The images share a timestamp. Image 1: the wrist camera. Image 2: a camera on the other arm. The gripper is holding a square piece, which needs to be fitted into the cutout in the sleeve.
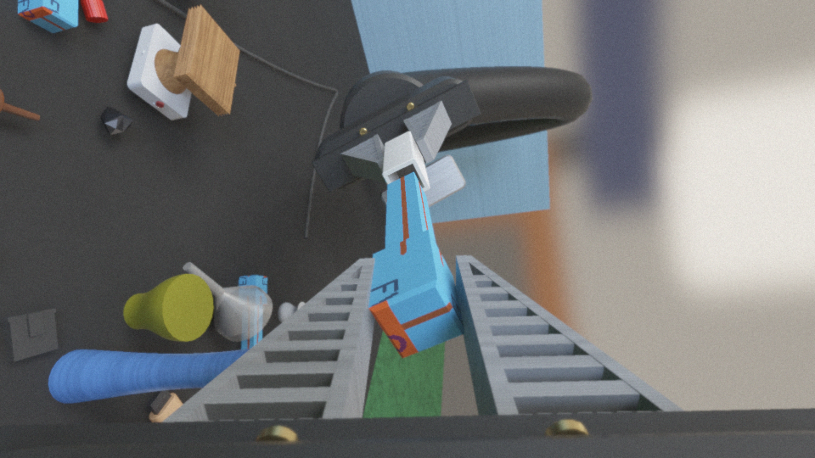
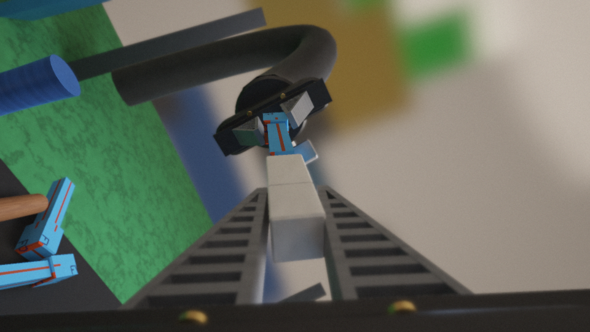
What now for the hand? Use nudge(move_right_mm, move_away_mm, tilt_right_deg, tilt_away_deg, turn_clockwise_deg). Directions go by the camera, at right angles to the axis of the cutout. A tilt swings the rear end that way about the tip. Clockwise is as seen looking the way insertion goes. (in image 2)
nudge(0.0, 0.1, 0, 0, 0)
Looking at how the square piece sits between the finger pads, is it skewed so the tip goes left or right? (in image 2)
left
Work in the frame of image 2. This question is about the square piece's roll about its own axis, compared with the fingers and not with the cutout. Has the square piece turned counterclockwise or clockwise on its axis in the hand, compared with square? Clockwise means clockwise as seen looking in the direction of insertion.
counterclockwise
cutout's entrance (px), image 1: (406, 181)
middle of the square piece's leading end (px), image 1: (407, 190)
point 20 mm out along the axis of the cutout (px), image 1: (407, 198)
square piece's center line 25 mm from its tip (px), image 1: (409, 214)
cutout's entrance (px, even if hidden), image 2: (284, 171)
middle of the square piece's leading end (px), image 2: (282, 162)
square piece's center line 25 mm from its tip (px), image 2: (279, 147)
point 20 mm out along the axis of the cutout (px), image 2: (281, 156)
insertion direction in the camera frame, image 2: [0.11, 0.37, -0.92]
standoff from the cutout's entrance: 11 mm
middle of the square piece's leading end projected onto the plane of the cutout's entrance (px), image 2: (284, 171)
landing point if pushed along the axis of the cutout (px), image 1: (406, 181)
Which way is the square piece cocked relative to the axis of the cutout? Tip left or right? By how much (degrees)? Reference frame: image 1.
0 deg
